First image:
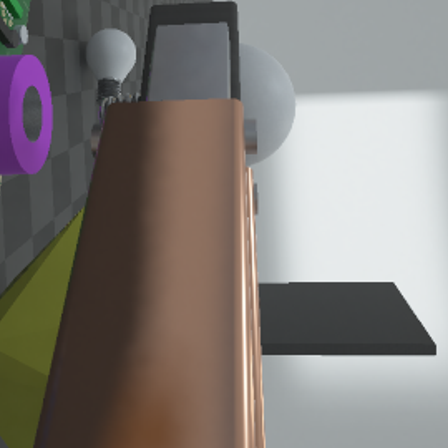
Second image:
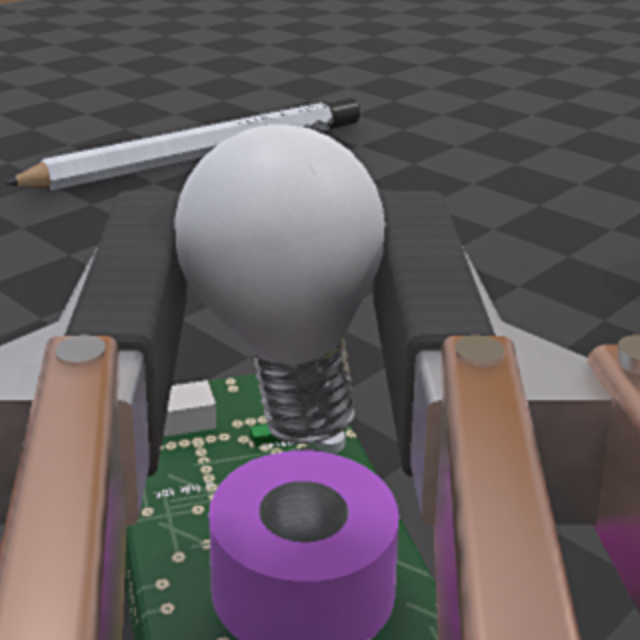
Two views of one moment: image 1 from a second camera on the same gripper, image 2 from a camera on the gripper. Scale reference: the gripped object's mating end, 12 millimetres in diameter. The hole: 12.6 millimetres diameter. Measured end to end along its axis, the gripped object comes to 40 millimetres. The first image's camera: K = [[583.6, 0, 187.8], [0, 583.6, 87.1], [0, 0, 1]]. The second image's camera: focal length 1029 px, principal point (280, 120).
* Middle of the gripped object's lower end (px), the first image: (108, 124)
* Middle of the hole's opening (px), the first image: (32, 113)
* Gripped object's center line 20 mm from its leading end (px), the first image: (198, 110)
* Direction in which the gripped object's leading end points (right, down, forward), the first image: [-0.97, 0.16, 0.18]
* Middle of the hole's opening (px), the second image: (303, 510)
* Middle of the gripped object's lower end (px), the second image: (310, 418)
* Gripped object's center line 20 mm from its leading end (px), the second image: (288, 281)
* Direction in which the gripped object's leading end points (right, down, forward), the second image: [0.15, 0.94, 0.30]
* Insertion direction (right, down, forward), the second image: [0.00, 0.94, 0.33]
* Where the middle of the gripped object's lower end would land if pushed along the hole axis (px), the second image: (309, 526)
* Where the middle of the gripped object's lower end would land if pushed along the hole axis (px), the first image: (30, 127)
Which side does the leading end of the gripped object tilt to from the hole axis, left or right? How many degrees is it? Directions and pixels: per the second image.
9 deg right
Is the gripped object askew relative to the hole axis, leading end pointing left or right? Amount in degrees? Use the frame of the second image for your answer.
9 deg right
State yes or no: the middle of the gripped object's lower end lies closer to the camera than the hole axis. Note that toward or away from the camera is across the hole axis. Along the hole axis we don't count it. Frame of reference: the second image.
Yes
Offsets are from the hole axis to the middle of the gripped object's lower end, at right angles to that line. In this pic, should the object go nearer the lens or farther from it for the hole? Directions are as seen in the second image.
Farther
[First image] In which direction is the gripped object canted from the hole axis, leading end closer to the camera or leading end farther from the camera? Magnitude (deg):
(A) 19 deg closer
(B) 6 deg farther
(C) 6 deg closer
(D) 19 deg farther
B
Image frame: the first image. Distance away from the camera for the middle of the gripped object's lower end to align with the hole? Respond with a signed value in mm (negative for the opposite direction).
1.4
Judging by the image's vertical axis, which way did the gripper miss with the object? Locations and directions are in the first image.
Down
